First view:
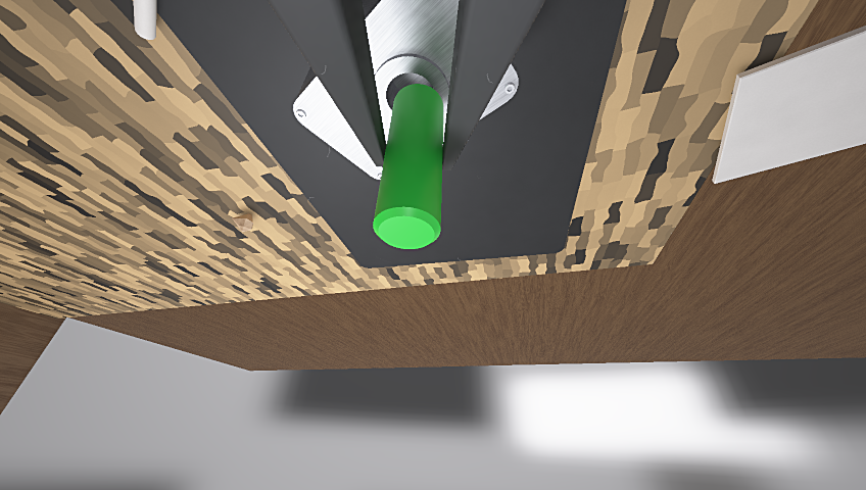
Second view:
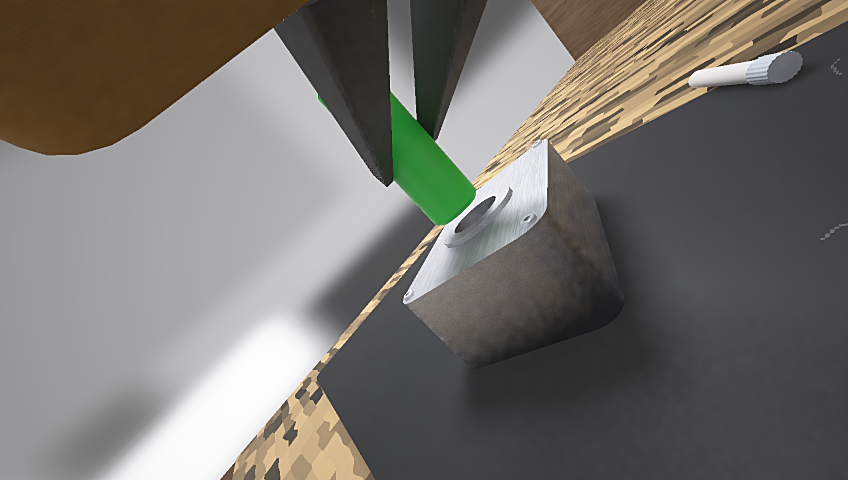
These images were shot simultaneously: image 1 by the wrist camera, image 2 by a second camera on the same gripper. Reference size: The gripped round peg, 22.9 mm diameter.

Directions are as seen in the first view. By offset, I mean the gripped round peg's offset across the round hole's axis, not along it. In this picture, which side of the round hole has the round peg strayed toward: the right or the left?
It has strayed toward the right.

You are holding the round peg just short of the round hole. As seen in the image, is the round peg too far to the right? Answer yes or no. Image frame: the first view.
Yes
